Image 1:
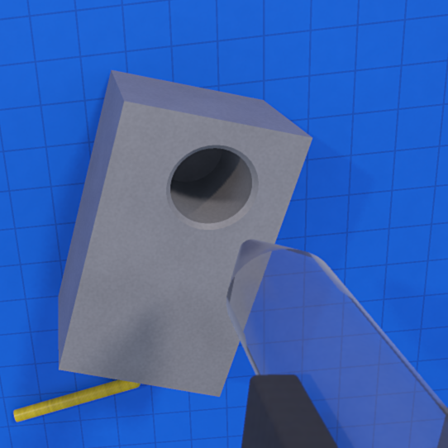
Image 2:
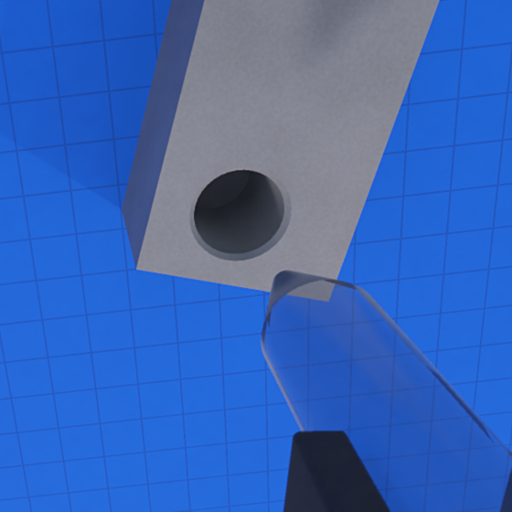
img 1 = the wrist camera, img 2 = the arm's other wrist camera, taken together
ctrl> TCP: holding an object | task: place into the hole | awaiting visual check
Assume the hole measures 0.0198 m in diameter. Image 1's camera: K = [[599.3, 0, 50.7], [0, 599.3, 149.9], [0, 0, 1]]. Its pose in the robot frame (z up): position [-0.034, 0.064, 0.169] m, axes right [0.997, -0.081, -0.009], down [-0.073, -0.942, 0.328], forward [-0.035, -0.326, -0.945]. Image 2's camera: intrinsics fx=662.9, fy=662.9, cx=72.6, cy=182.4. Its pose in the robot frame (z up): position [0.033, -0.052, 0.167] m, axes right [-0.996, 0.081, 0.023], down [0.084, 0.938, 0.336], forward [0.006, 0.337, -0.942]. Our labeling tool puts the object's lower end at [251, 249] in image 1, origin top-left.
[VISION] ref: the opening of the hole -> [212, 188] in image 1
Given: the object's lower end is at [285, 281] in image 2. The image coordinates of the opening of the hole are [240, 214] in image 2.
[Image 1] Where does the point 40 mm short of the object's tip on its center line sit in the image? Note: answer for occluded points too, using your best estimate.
[345, 399]
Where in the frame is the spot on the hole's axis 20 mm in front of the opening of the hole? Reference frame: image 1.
[235, 225]
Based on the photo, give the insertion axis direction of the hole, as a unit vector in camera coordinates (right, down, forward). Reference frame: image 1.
[0.01, -0.33, 0.94]
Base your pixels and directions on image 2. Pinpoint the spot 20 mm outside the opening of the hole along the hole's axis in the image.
[268, 255]
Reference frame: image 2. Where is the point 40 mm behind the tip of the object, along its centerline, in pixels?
[397, 445]
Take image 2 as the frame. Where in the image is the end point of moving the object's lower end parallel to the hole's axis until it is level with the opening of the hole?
[240, 214]
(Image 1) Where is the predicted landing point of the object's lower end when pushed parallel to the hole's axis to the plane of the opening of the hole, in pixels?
[212, 188]
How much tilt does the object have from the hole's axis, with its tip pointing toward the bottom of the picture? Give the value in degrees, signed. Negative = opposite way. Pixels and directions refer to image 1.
0
